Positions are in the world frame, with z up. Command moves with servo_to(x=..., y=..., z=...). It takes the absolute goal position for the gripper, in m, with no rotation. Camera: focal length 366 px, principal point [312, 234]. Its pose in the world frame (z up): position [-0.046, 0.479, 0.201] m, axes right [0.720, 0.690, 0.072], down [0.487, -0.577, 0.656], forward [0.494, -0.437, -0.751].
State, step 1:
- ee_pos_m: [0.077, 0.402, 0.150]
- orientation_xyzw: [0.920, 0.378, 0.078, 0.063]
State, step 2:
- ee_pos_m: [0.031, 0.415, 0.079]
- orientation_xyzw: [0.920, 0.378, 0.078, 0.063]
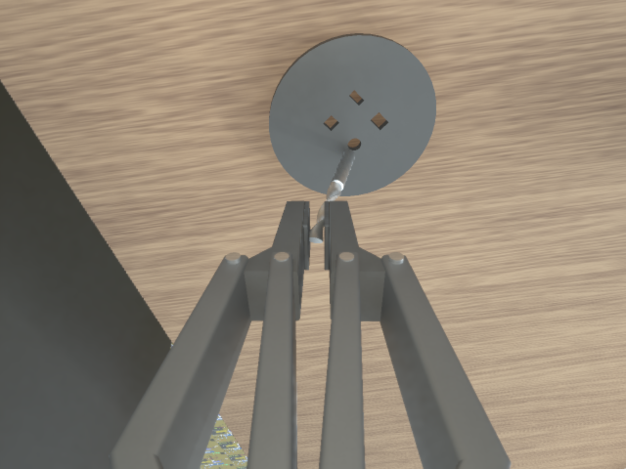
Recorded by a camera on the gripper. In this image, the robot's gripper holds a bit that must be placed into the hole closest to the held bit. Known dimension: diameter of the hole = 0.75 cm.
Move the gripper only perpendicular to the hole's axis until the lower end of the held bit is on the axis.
servo_to(x=0.030, y=0.420, z=0.079)
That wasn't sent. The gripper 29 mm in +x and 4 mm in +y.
servo_to(x=0.060, y=0.419, z=0.079)
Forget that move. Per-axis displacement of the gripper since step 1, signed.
[-0.046, 0.013, -0.071]
